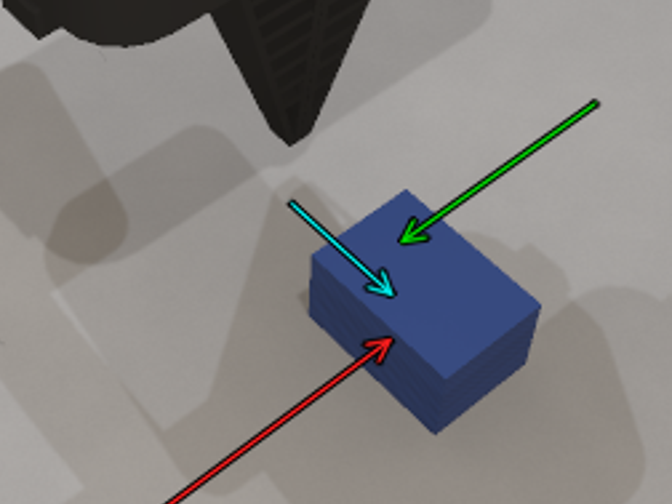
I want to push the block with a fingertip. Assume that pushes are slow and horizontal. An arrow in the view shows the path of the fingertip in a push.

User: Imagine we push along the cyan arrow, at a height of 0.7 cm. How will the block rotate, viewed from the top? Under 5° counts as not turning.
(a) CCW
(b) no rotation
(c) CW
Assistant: b
